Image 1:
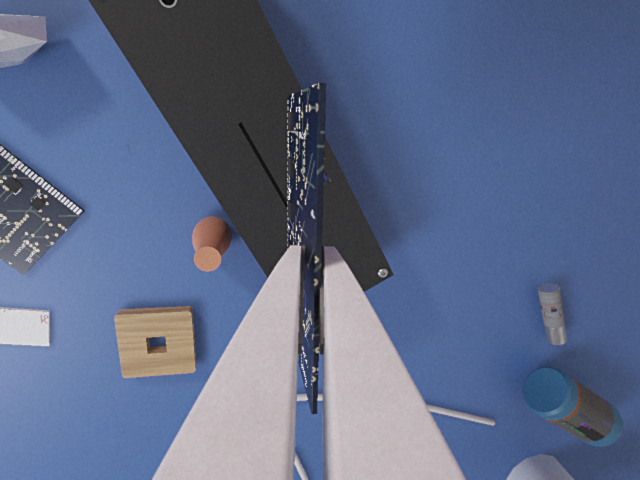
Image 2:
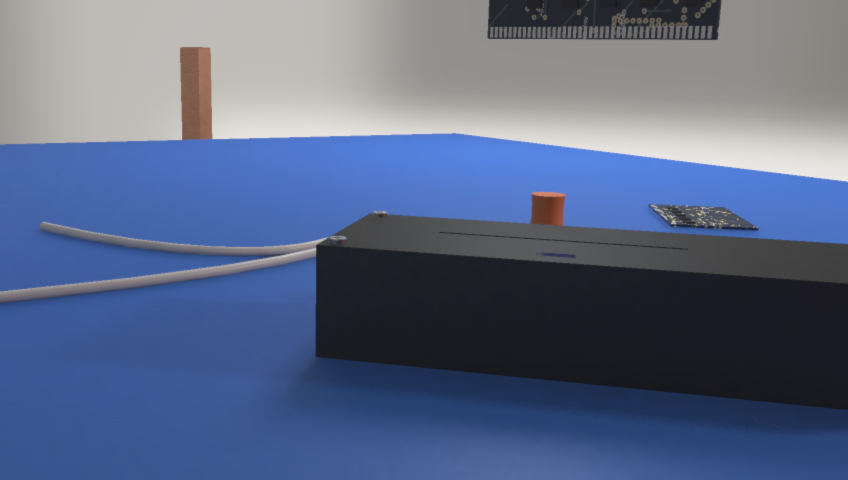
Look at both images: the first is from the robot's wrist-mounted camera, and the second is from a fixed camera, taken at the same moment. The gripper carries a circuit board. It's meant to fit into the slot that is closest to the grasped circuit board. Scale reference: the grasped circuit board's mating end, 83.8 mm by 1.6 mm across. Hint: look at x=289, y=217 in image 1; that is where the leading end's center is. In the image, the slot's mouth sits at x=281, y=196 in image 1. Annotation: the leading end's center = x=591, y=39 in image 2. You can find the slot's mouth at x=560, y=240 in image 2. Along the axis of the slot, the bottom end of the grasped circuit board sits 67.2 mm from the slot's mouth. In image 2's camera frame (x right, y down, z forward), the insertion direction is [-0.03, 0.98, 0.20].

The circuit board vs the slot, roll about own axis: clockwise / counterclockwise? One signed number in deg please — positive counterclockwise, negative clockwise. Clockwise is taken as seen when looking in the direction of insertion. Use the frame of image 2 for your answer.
-29
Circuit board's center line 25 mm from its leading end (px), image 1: x=299, y=237
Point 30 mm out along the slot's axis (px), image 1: x=288, y=208
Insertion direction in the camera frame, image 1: [-0.18, -0.31, 0.93]
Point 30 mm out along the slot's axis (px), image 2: x=565, y=152
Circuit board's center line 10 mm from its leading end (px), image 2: x=593, y=7
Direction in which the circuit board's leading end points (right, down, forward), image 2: [-0.03, 0.98, 0.20]
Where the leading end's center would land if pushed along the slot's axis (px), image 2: x=578, y=241
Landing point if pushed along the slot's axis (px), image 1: x=274, y=186
